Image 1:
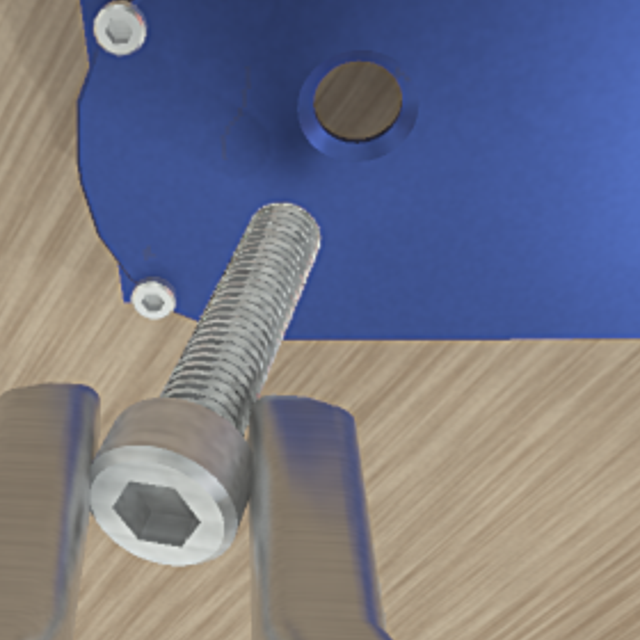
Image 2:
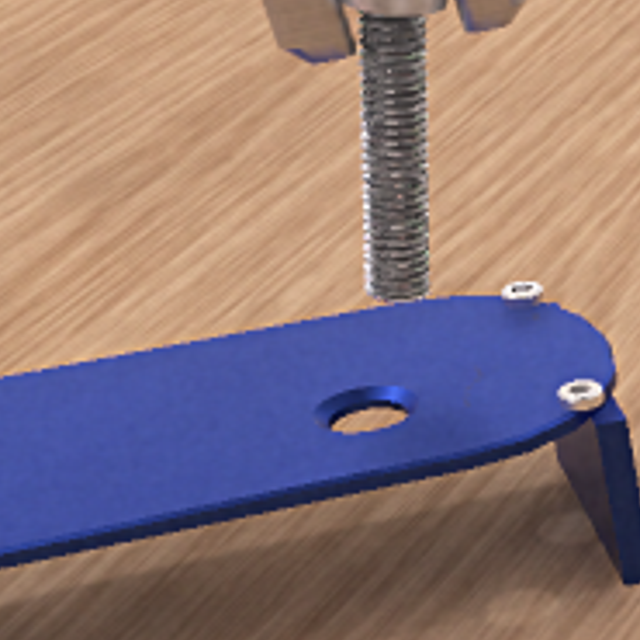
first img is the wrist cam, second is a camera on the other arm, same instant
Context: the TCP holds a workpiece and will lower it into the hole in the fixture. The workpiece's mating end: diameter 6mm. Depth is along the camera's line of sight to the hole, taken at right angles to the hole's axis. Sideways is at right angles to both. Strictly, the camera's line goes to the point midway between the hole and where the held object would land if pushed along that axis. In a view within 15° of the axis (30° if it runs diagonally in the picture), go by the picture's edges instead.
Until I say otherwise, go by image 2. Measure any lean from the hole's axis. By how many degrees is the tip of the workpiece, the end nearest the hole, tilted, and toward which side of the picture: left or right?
11° to the left

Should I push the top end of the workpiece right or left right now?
Left

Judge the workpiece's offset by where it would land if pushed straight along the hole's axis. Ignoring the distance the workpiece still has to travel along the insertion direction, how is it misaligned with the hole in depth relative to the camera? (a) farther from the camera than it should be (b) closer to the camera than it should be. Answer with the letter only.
a

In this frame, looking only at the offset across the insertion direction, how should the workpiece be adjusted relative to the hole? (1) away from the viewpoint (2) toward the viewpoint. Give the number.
2

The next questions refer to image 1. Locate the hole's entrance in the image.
(357, 107)

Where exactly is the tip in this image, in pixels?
(285, 233)

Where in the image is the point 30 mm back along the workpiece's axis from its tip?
(168, 486)

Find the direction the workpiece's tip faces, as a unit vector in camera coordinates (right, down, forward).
[0.31, -0.59, 0.75]

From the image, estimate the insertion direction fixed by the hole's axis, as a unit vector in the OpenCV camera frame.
[0.13, -0.60, 0.79]

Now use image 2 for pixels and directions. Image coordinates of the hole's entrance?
(366, 408)

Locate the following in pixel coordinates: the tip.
(397, 292)

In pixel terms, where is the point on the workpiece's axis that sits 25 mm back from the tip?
(392, 27)

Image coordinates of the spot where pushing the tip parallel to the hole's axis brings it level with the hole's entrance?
(414, 367)

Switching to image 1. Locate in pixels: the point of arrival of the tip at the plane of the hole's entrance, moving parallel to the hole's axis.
(289, 187)
